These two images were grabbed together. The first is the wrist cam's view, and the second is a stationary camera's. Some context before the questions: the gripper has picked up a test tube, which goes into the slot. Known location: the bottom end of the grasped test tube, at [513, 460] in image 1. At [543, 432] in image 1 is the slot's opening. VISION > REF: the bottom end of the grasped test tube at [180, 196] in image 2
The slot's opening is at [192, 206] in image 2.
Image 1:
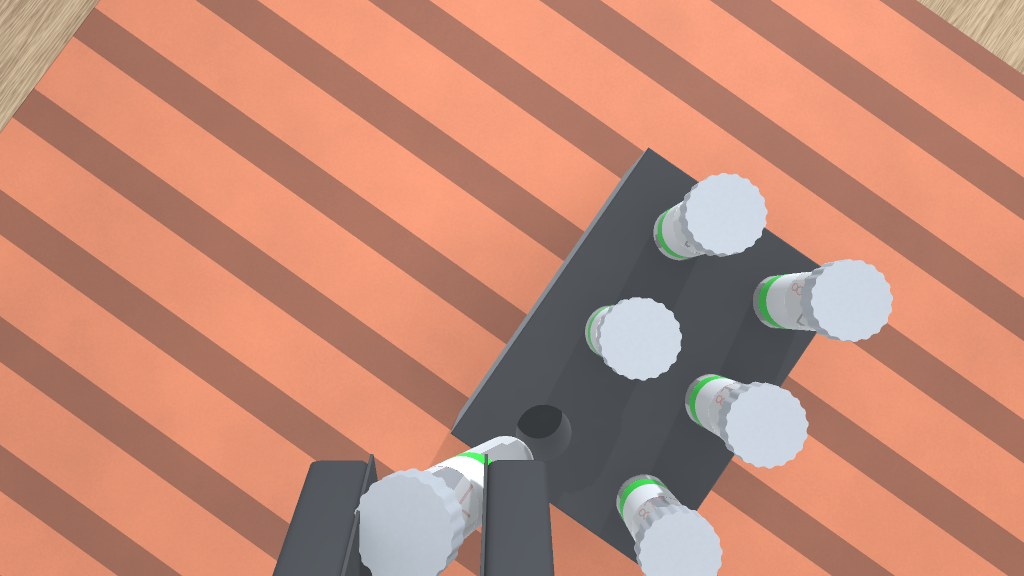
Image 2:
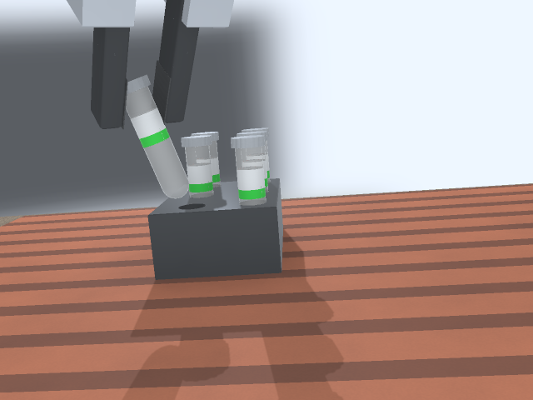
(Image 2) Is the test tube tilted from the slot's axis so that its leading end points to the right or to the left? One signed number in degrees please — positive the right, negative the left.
17.2
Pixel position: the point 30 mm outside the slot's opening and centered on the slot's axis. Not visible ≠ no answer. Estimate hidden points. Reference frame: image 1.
[551, 459]
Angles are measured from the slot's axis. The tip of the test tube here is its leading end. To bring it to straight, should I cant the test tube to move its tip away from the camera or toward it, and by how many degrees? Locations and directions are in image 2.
Tip toward the camera, 3.9°
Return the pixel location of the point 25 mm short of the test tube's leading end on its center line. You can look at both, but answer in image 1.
[481, 480]
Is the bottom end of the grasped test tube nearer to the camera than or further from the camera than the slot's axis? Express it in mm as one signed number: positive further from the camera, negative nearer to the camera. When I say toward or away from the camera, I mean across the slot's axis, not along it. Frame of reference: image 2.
-8.5
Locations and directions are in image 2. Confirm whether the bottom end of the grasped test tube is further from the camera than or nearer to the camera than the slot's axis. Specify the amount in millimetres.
8.5 mm nearer
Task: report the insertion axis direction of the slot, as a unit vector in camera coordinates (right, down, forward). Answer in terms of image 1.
[-0.01, 0.03, 1.00]
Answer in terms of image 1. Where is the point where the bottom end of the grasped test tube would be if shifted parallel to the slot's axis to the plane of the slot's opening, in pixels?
[513, 453]
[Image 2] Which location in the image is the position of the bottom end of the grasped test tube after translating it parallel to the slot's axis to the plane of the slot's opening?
[182, 210]
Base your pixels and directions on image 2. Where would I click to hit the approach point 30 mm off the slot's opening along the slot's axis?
[186, 151]
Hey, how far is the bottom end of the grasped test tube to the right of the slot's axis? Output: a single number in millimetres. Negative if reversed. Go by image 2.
-5.4
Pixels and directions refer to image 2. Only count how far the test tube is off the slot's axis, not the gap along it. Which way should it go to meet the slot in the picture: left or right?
Right
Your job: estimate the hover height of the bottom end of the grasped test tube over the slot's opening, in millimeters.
7.3
